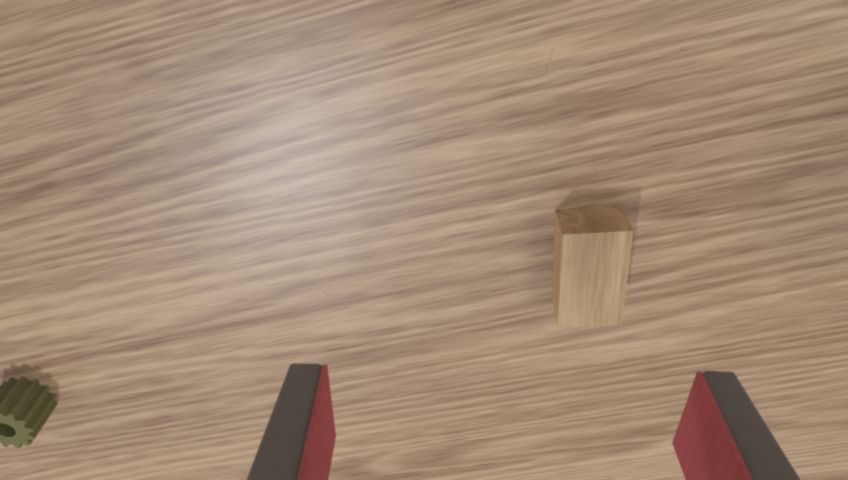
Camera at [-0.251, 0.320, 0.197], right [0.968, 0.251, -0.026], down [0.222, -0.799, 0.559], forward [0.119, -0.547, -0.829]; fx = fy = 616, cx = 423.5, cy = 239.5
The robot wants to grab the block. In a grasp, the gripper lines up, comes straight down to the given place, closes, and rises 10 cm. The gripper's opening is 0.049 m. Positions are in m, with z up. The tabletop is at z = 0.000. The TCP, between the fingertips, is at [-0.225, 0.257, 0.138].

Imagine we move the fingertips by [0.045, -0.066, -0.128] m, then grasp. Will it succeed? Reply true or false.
false

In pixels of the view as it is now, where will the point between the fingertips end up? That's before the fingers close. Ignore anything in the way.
[535, 277]

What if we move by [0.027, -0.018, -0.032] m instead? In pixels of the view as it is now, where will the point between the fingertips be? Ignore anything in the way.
[589, 363]

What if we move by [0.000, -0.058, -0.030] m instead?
[414, 468]
